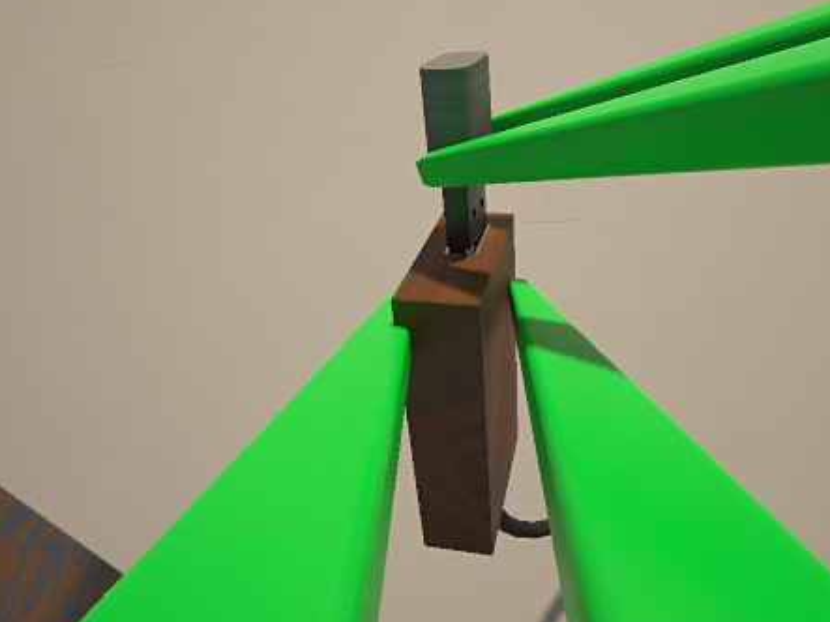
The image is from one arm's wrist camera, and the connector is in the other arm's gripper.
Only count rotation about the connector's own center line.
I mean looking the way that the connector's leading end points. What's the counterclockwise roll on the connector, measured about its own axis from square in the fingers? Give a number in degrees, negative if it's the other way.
8
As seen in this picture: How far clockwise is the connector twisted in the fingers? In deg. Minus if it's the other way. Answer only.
-8
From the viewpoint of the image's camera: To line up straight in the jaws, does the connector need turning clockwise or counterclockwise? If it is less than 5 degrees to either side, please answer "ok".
Clockwise
